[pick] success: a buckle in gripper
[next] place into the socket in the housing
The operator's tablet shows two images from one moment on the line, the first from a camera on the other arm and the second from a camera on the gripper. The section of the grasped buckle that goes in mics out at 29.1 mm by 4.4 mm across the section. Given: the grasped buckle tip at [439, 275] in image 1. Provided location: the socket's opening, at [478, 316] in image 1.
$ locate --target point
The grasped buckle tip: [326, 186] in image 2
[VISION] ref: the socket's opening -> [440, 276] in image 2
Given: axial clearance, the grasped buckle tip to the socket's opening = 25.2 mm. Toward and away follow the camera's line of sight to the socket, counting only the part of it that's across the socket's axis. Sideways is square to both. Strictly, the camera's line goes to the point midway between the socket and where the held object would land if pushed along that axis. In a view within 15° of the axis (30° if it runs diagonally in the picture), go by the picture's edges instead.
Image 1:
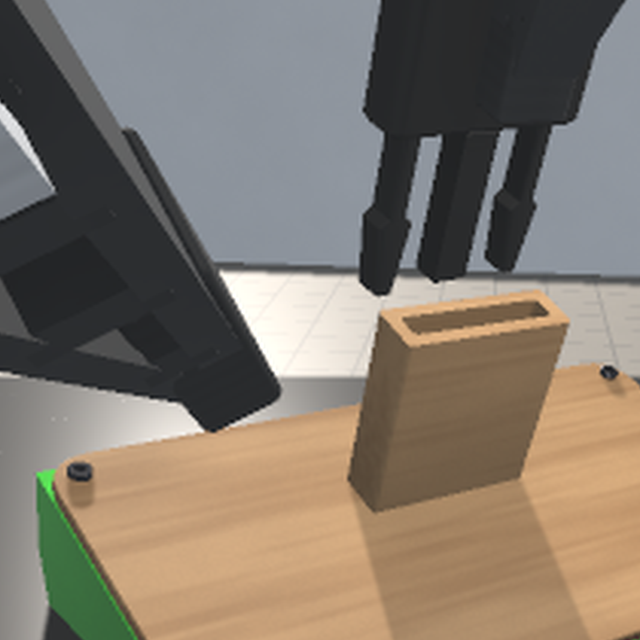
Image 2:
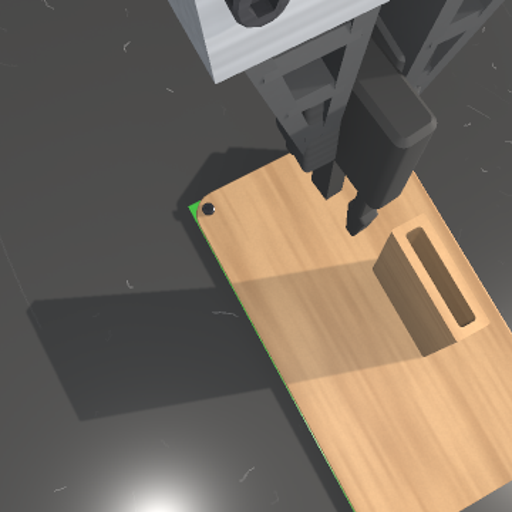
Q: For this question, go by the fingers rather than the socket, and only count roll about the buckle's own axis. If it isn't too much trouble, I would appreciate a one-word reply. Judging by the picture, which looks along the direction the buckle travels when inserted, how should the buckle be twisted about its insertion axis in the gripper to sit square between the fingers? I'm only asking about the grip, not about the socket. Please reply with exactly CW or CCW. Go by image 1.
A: CW

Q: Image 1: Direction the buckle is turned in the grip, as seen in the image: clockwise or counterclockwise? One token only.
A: counterclockwise

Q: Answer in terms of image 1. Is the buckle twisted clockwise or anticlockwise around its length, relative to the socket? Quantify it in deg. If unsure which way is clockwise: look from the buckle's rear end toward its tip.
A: Anticlockwise, 7°

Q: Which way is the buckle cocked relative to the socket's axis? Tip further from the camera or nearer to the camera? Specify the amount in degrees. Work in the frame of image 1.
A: Nearer, 1°

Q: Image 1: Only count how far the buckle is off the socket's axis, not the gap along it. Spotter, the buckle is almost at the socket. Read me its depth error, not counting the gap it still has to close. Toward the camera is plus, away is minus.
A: +34.6 mm

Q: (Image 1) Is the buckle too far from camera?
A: No
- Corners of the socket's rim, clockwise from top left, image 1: [399, 317], [536, 299], [552, 315], [415, 335]
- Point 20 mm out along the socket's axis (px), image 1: [504, 214]
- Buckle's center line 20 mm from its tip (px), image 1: [469, 140]
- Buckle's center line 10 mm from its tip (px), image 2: [330, 165]
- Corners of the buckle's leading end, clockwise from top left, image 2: [285, 146], [300, 136], [367, 226], [352, 237]
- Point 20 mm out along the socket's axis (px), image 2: [463, 253]
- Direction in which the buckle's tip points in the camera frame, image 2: [-0.05, 0.14, 0.99]
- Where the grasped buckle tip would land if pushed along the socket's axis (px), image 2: [321, 225]
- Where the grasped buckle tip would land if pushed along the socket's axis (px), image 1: [407, 414]
